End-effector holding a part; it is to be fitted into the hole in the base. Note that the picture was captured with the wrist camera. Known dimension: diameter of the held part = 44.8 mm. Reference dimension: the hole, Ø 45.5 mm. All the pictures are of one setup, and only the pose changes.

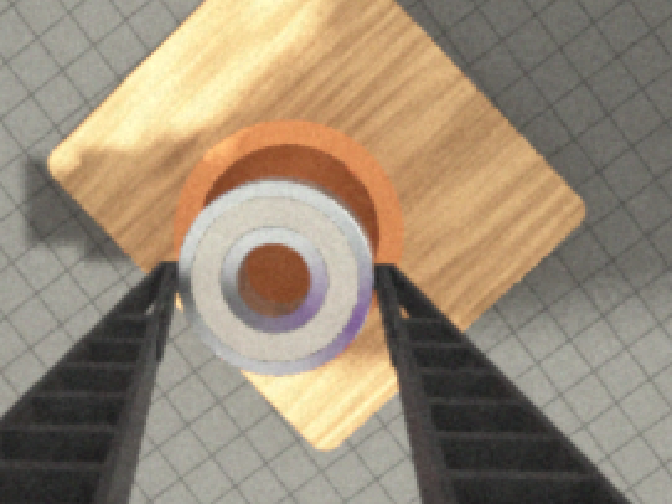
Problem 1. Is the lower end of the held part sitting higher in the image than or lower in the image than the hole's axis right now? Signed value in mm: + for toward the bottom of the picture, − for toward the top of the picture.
+7.1
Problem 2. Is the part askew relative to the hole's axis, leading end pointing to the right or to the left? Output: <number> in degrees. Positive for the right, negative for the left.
+7.0
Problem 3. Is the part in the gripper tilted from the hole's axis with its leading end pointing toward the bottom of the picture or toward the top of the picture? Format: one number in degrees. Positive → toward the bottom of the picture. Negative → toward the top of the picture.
-1.2
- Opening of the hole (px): (288, 235)

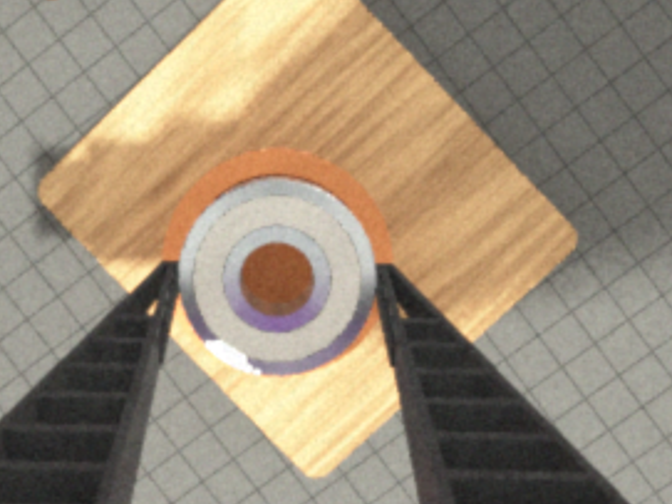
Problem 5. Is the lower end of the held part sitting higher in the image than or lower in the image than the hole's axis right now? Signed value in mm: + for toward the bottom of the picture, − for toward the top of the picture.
0.0
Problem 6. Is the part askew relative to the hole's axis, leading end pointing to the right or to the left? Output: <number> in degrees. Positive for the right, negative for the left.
0.0
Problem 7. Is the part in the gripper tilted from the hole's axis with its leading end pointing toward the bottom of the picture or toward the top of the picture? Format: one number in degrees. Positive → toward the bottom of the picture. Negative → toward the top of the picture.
0.0
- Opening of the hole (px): (276, 265)

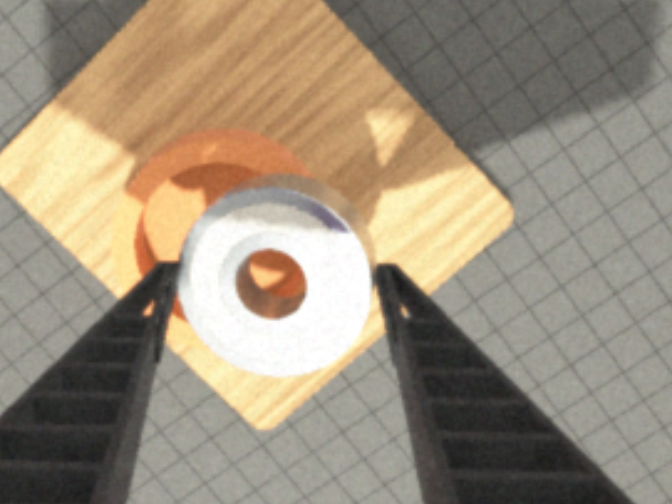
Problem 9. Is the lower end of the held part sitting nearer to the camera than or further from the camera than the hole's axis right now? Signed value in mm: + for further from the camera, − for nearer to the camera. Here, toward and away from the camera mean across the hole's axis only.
-2.7
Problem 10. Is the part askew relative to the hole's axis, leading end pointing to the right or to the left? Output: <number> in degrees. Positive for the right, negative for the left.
+10.9
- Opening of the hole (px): (221, 248)

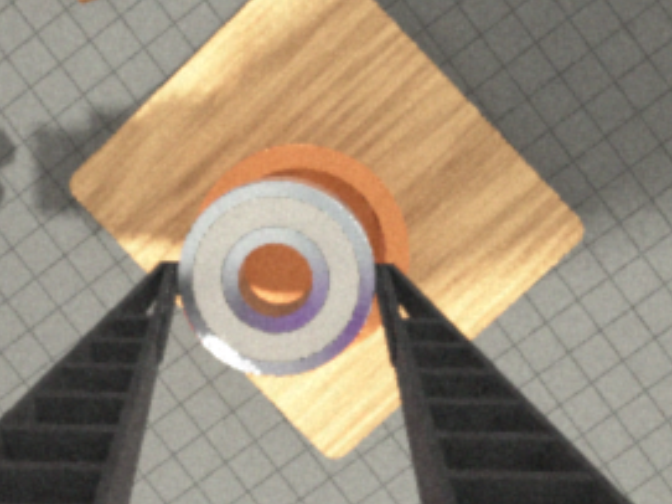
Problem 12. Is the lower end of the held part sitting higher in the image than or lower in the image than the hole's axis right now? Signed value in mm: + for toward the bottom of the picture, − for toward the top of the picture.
+0.8
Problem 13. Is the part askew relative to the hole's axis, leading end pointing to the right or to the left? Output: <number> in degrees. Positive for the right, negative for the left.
+4.0
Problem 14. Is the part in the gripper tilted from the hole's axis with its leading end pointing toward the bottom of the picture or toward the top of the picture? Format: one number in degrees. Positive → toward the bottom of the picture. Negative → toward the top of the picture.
-1.0
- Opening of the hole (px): (299, 254)

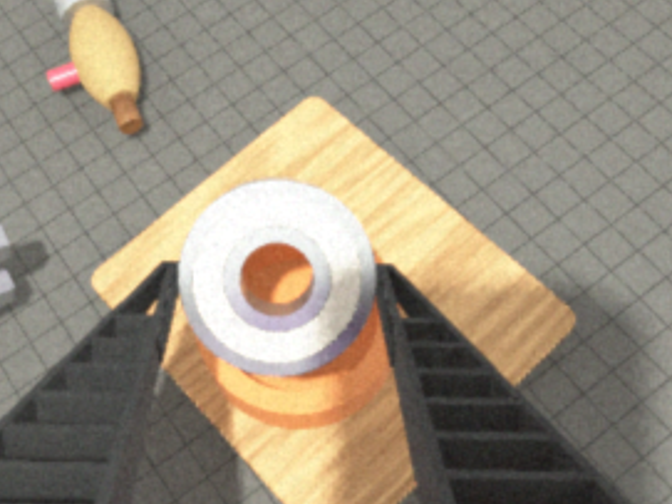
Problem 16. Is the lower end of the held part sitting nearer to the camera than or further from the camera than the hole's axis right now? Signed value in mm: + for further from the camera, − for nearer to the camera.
-1.9
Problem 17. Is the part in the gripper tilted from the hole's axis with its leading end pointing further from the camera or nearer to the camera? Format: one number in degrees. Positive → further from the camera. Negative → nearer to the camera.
+32.5
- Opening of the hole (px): (296, 311)

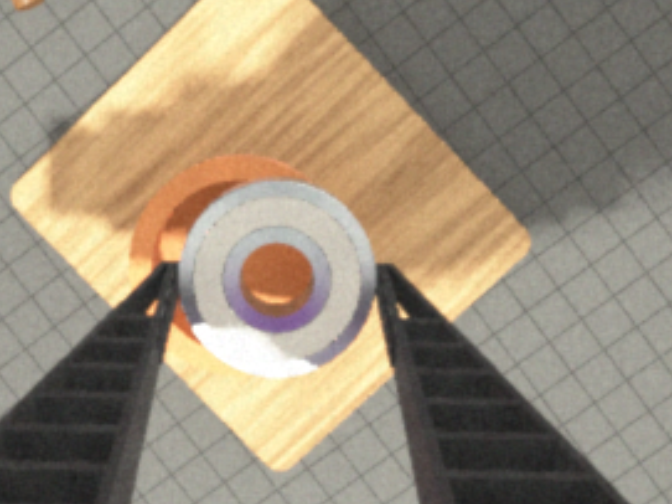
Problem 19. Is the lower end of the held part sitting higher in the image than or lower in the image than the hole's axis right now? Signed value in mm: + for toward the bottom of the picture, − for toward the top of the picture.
-2.4
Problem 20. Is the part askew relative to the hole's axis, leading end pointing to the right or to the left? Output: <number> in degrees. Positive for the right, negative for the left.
0.0
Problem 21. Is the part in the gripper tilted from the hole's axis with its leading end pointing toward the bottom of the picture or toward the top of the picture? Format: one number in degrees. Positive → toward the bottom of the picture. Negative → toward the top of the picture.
0.0
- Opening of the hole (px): (238, 268)

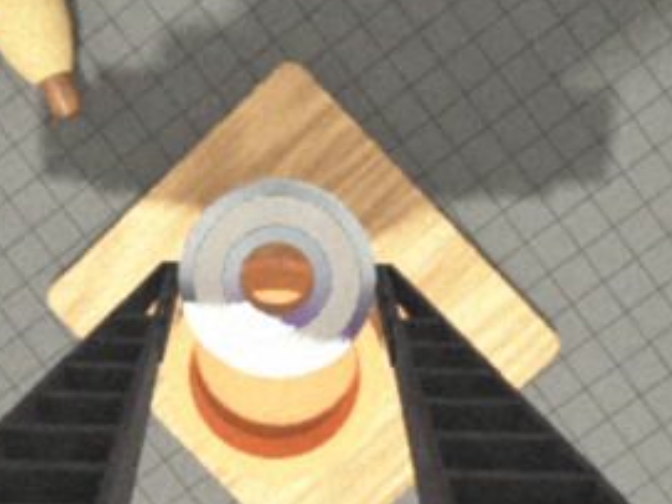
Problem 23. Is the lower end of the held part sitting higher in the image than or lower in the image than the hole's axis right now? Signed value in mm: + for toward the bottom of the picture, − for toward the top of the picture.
-30.9
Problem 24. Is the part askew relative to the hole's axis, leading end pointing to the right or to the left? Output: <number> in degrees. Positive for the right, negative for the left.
+0.6
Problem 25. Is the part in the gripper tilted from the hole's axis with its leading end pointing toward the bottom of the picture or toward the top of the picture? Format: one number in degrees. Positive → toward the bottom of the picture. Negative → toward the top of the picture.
0.0
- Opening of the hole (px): (274, 375)

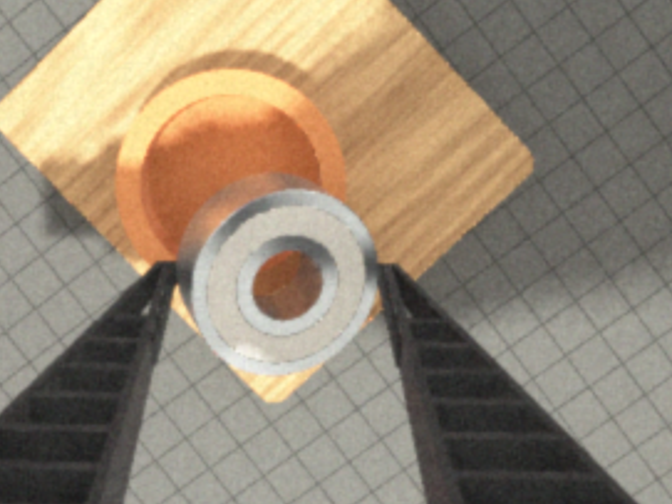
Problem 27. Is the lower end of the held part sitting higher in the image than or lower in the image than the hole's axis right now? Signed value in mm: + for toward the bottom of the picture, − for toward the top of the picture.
+17.7
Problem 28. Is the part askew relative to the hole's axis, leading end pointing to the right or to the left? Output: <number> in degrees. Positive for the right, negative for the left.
-18.4
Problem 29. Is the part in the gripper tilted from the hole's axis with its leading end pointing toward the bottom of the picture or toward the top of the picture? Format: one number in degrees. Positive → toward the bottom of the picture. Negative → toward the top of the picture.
-10.1
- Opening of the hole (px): (230, 186)
